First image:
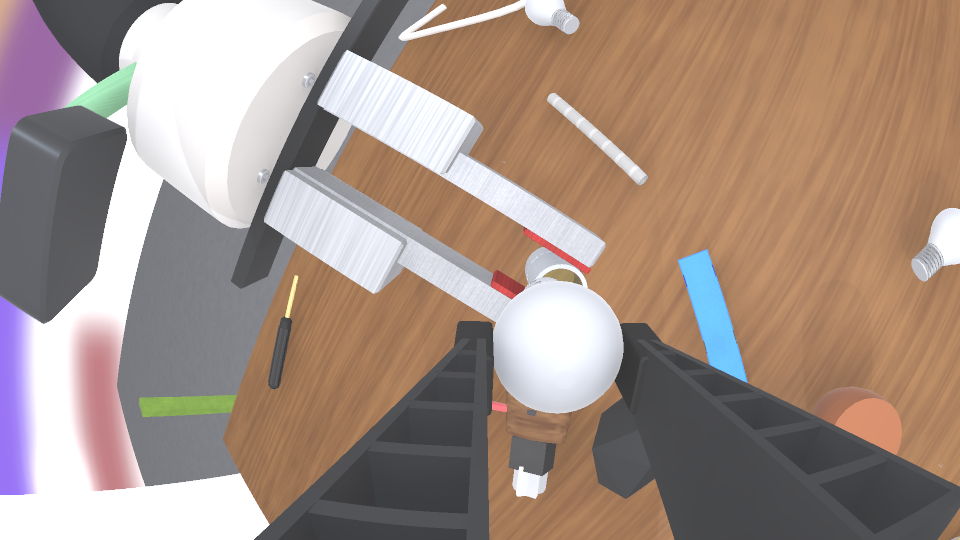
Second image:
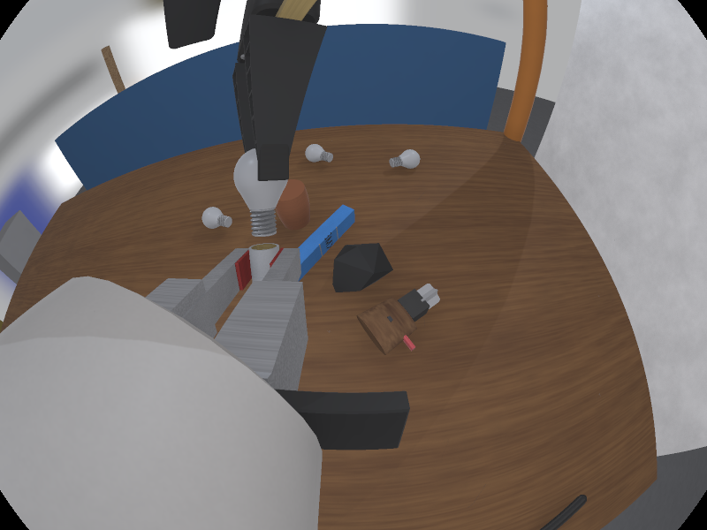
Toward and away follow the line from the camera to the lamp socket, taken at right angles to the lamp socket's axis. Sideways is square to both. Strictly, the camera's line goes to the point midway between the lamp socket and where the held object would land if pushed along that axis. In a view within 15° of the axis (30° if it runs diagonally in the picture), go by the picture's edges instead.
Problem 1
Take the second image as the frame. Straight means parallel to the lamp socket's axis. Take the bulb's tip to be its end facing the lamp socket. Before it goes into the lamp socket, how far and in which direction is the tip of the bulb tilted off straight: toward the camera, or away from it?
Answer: 3° away from the camera

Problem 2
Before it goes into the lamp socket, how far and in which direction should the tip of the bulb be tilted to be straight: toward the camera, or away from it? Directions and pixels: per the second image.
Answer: 3° toward the camera

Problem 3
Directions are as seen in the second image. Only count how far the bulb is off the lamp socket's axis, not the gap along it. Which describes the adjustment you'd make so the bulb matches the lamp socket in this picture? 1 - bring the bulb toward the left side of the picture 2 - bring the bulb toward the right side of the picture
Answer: 1

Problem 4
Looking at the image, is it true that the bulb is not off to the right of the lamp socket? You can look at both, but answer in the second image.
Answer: No

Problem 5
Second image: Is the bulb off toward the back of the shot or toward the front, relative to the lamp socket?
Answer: Toward the front

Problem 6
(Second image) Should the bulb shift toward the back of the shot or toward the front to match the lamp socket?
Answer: Toward the back

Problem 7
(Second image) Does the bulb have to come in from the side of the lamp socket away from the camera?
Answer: No
